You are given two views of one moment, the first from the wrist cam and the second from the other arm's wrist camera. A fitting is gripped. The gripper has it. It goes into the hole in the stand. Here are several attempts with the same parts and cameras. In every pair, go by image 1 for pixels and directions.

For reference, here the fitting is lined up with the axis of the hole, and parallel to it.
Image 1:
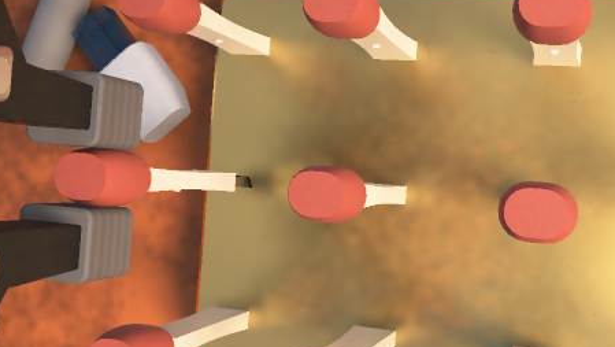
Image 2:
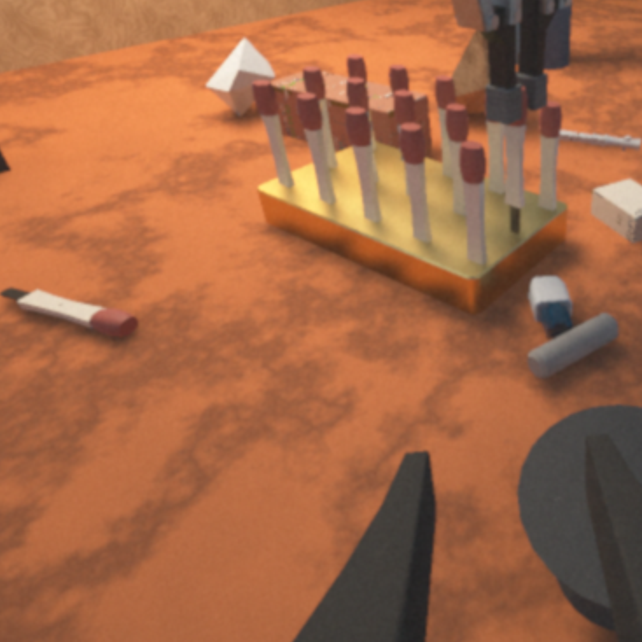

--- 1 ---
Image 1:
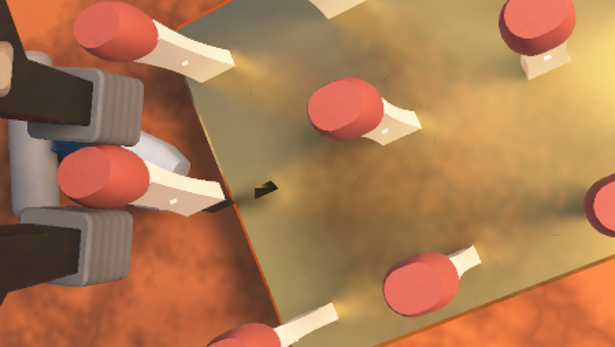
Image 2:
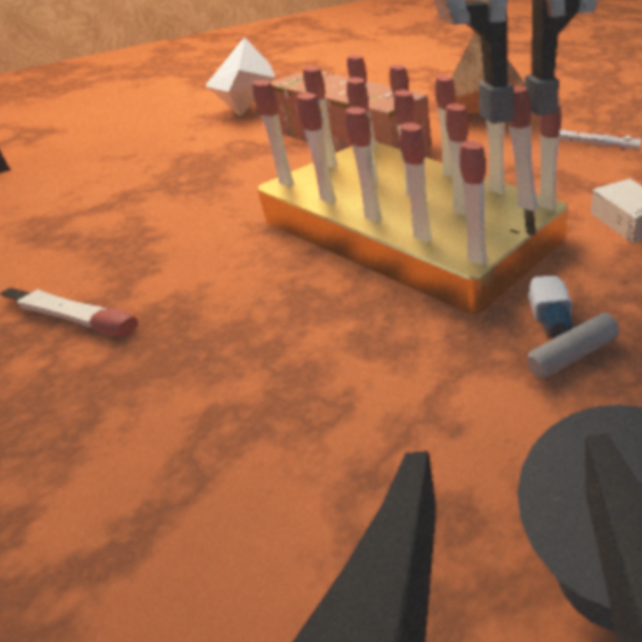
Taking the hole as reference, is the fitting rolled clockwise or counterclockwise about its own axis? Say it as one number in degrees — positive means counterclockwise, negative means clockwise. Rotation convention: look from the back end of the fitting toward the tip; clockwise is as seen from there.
0

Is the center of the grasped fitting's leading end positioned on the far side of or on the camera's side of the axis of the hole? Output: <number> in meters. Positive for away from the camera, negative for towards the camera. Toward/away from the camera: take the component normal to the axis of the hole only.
0.0092

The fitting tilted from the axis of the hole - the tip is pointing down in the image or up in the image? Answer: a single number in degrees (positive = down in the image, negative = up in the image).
5
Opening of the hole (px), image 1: (264, 189)

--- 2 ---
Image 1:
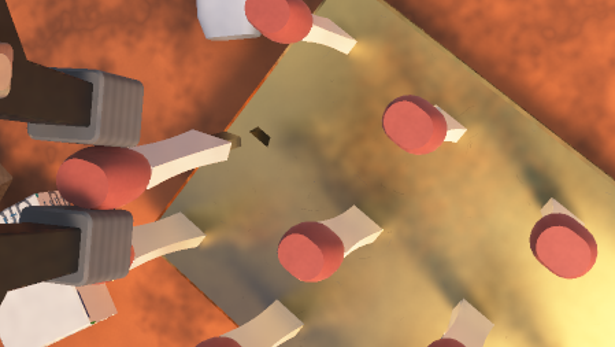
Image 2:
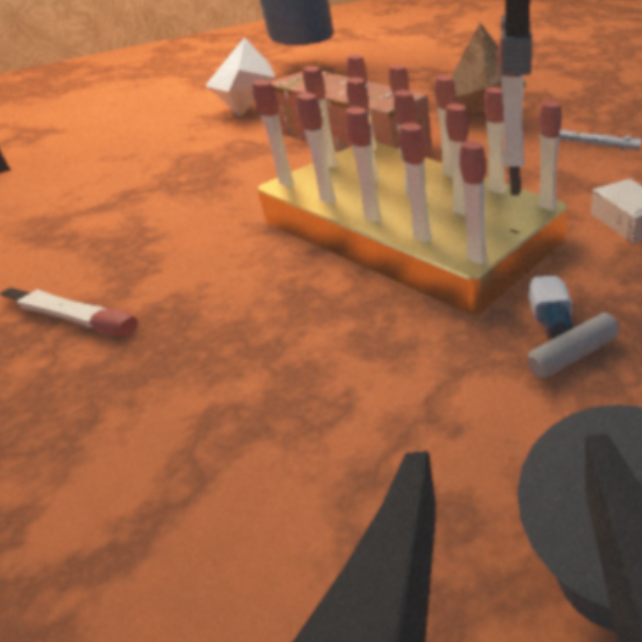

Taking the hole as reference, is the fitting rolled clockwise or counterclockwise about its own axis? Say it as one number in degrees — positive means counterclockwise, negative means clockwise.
22

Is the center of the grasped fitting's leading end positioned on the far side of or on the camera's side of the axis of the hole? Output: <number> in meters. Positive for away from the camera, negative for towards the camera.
0.0001

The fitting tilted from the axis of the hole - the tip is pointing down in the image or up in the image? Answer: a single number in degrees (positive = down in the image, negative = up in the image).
-5
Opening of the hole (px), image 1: (261, 135)

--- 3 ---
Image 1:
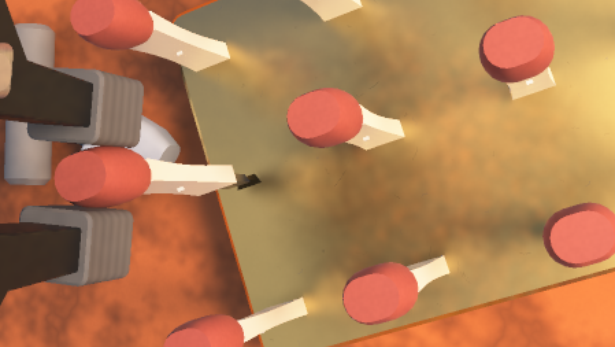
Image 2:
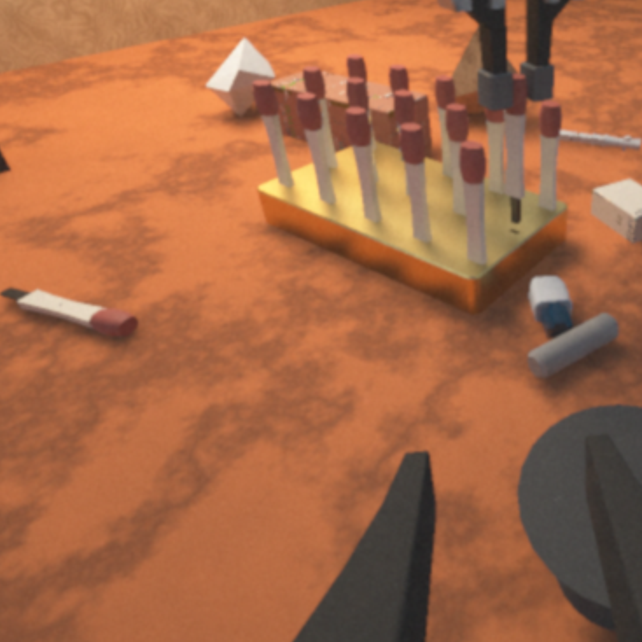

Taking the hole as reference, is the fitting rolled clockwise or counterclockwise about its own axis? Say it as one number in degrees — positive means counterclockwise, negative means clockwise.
0

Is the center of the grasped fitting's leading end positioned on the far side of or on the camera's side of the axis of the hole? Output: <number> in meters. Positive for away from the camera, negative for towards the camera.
0.0001

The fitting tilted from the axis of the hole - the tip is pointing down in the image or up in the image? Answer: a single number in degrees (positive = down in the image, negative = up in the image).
0
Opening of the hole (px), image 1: (248, 181)

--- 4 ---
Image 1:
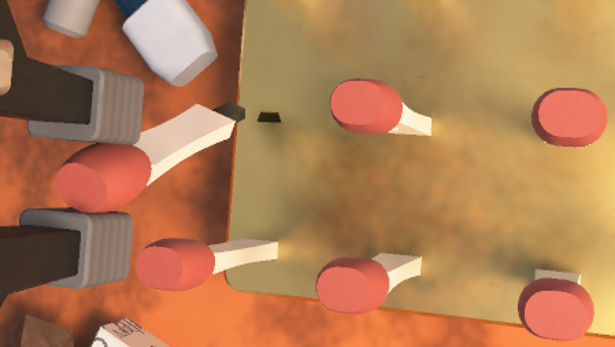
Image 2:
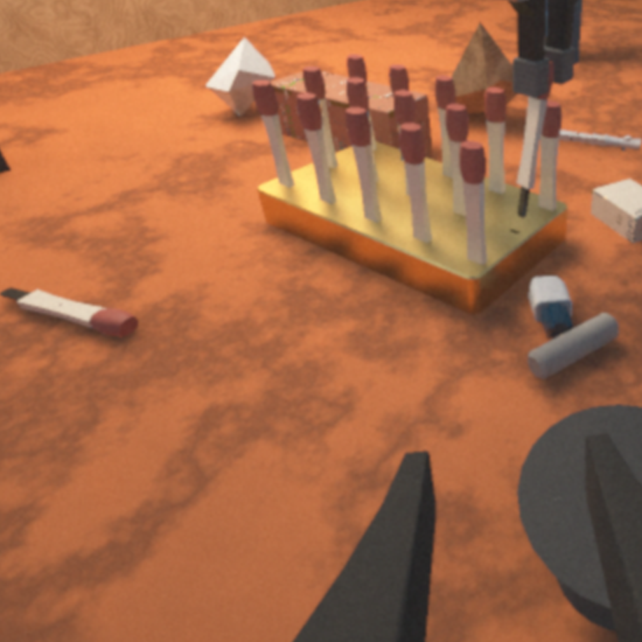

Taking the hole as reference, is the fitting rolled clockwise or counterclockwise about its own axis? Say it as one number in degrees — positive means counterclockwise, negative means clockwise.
-21

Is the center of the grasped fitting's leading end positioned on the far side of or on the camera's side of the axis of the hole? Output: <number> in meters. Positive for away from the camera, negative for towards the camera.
0.0045

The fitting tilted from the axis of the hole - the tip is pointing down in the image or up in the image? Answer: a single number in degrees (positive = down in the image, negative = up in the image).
-14
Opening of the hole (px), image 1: (269, 117)

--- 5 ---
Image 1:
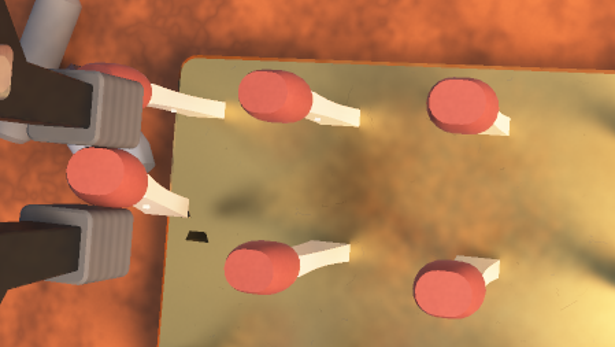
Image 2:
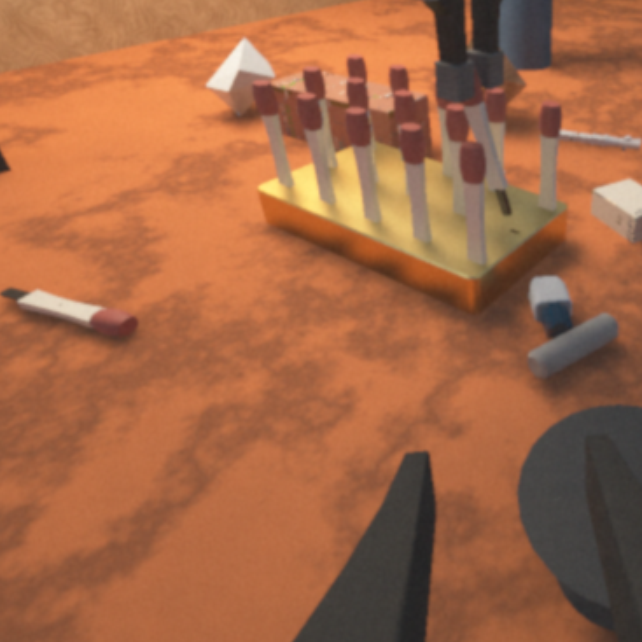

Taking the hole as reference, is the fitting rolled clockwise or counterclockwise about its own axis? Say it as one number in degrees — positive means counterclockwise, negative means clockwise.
1

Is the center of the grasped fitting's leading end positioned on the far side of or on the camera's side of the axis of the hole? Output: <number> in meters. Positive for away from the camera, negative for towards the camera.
-0.0014

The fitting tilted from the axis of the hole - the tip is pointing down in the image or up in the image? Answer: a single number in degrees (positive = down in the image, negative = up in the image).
5
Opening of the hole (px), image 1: (197, 236)
